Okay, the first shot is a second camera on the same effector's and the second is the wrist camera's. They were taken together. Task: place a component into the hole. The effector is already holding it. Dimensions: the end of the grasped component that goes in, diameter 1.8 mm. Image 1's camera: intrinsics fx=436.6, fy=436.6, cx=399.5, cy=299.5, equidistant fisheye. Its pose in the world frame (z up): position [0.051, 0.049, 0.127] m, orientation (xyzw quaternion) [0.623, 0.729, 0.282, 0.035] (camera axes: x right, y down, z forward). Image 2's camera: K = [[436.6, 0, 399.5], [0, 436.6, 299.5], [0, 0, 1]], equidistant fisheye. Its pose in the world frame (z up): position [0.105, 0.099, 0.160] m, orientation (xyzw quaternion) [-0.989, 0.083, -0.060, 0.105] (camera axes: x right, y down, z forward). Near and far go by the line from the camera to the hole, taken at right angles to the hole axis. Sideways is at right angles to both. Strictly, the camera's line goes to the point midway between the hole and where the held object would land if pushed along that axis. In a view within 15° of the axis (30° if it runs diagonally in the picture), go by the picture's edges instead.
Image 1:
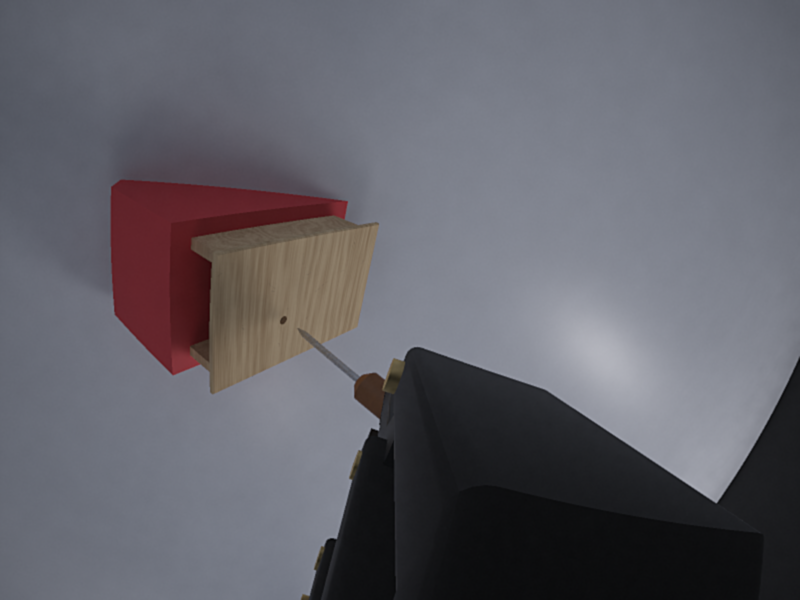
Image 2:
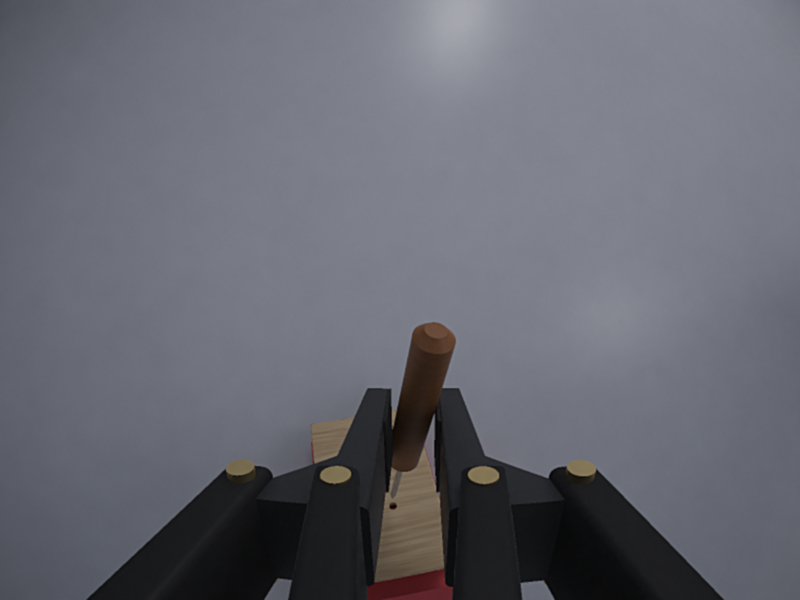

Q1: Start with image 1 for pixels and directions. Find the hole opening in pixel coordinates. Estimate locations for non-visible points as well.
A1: [283, 320]
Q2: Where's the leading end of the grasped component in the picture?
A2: [297, 328]
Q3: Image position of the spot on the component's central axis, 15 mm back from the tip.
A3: [336, 361]
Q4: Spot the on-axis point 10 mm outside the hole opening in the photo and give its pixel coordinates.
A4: [309, 336]
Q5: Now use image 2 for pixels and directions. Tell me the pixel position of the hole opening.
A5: [393, 505]
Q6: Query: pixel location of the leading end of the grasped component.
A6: [392, 498]
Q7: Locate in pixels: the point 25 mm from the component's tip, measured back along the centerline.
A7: [402, 458]
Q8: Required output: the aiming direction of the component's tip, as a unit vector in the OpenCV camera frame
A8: [-0.13, 0.77, 0.62]
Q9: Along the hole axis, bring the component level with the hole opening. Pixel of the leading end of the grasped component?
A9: [392, 504]
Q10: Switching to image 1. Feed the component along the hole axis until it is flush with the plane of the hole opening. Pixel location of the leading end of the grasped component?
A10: [284, 320]
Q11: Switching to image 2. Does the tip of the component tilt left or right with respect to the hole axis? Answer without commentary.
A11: left
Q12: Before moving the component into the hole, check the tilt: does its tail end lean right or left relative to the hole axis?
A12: right
